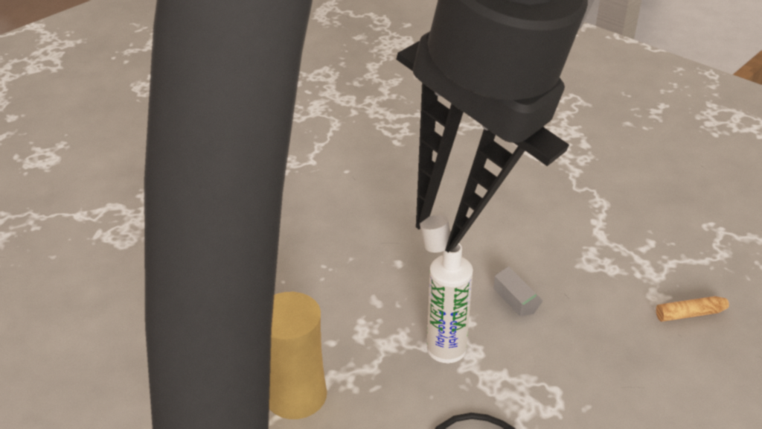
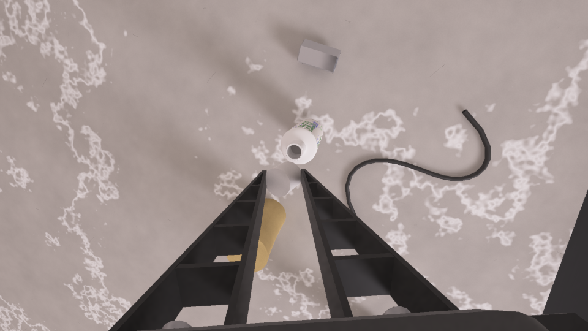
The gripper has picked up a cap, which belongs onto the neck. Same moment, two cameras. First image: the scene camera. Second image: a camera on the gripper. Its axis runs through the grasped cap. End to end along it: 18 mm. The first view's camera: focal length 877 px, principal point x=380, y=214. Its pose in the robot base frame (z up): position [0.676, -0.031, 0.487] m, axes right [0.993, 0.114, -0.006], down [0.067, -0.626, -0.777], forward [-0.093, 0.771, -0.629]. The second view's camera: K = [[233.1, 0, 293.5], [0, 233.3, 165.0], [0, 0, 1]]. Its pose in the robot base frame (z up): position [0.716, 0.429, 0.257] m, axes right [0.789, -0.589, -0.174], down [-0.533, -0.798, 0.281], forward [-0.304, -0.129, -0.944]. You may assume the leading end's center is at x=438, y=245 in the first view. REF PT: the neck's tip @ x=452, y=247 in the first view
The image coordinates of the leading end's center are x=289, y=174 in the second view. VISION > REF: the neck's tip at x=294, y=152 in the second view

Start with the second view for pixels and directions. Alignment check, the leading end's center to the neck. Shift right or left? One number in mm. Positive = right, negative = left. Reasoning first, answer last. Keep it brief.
Leading end at x=289, y=174, neck at x=294, y=152
Gap along the axis ≈ 9.8 mm
Pushed straight on, it lands at x=292, y=170
Its miss has a component of 1.8 px left
Scale that way ≈ 1.38 px/mm
Offset = 1.8 / 1.38 = 1.3 mm
=> 1.3

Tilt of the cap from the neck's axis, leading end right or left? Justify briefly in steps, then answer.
Leading end at x=289, y=174
10 mm back along its center line: x=282, y=178
If it were straight, that would be at x=286, y=179
The difference has a component of 4.2 px left
At about 1.52 px/mm, that's 4.2 / 1.52 = 2.8 mm
Its tail end leans asin(2.8 / 10) = 16° that way, so its leading end points right
=> right

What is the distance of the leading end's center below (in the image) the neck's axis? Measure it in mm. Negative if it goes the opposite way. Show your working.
Leading end at x=289, y=174, neck at x=294, y=152
Gap along the axis ≈ 9.8 mm
Pushed straight on, it lands at x=292, y=170
Its miss has a component of 18.0 px down in the image
Scale that way ≈ 1.35 px/mm
Offset = 18.0 / 1.35 = 13.3 mm
=> 13.3

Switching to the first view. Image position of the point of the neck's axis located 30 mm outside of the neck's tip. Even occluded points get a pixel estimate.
x=454, y=212

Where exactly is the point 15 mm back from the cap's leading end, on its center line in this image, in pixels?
x=434, y=225

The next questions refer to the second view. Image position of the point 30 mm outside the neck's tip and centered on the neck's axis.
x=285, y=163

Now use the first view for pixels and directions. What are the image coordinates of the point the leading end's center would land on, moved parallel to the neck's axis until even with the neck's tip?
x=438, y=256
